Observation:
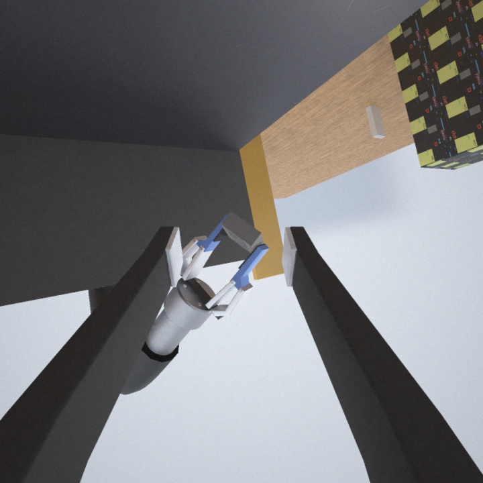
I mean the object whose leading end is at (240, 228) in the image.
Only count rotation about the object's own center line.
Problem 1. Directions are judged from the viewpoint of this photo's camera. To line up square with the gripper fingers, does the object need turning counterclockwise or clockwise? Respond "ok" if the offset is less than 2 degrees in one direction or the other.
clockwise

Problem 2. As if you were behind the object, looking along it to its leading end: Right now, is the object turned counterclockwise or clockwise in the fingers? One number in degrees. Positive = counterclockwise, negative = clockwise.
-9

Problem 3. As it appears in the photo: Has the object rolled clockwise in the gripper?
no
